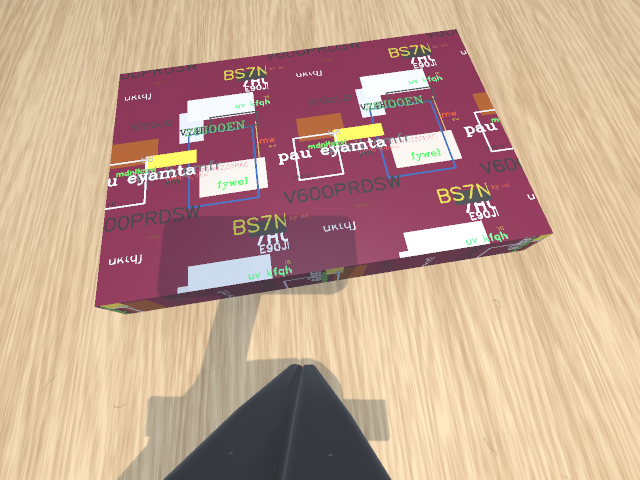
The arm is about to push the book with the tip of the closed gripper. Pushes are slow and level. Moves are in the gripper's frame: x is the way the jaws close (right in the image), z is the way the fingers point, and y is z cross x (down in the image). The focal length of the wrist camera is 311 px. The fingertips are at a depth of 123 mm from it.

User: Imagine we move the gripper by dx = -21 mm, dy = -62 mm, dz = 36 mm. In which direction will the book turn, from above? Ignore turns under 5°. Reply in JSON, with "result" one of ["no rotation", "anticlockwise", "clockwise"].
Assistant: {"result": "clockwise"}

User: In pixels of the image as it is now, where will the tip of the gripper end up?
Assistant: [264, 207]

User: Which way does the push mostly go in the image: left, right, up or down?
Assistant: up

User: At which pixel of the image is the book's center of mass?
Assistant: [309, 156]
